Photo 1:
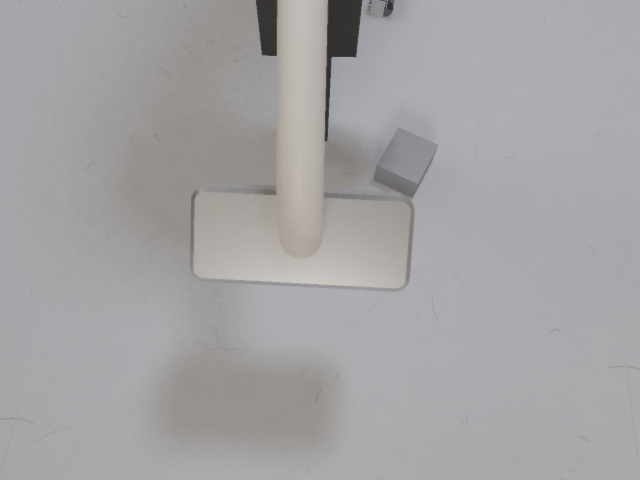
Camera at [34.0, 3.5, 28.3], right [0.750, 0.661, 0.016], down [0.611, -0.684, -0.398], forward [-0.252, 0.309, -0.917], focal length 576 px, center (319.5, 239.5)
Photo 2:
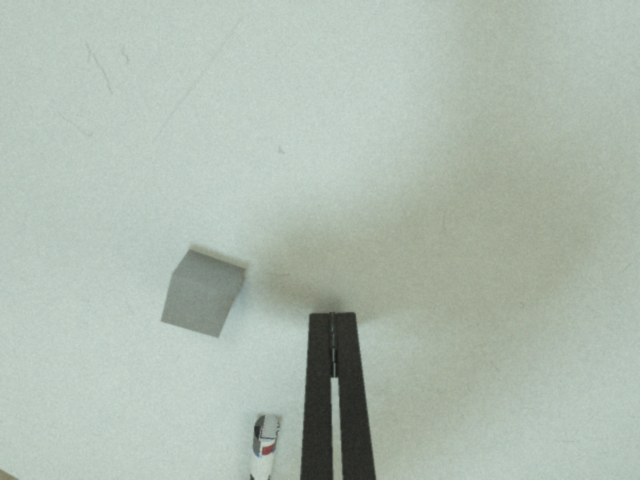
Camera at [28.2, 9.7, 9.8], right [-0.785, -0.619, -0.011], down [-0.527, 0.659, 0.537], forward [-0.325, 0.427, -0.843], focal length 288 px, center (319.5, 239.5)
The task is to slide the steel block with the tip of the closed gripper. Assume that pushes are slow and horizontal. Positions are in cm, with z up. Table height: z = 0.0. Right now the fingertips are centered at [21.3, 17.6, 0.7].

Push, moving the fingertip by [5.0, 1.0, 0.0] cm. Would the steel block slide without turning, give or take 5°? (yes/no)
no
